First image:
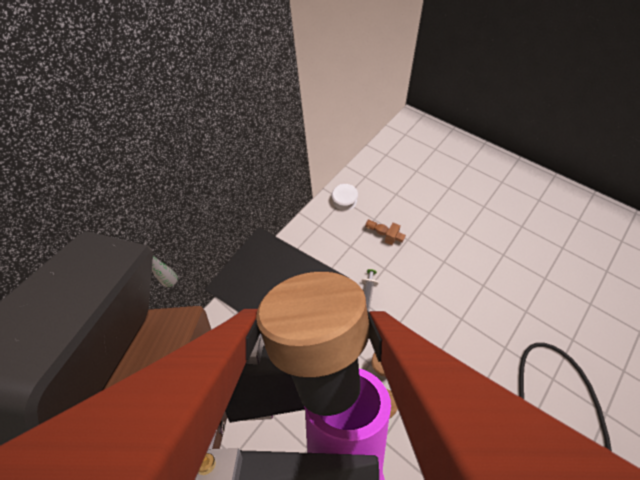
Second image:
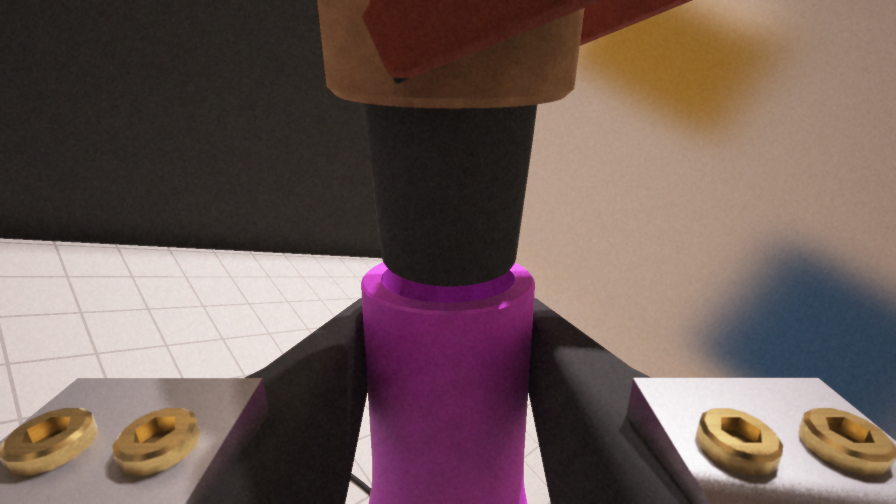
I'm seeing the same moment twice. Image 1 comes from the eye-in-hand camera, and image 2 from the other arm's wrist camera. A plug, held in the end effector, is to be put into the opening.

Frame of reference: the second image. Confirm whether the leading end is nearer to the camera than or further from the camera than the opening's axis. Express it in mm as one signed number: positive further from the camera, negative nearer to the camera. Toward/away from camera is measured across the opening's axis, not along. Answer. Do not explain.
-5.6

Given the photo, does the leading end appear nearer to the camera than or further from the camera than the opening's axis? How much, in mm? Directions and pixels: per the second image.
5.6 mm nearer

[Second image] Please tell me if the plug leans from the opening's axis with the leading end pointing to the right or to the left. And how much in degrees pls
0.4° left

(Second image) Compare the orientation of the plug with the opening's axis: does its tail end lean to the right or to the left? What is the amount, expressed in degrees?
0.4° right

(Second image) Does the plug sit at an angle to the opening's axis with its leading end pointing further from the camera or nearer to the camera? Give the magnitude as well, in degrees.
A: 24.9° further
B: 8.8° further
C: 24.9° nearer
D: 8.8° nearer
B

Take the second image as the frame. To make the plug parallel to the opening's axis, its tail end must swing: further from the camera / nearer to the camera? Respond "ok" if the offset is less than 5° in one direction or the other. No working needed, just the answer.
Further
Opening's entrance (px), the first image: (347, 399)
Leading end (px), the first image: (329, 387)
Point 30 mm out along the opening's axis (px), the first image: (349, 329)
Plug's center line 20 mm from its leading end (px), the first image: (319, 342)
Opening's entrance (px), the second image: (448, 275)
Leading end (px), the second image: (449, 252)
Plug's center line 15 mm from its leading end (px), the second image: (449, 150)
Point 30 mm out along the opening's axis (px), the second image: (448, 78)
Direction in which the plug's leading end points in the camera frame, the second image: [-0.01, 0.90, 0.44]
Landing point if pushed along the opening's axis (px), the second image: (449, 288)
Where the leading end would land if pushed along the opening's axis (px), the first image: (329, 399)
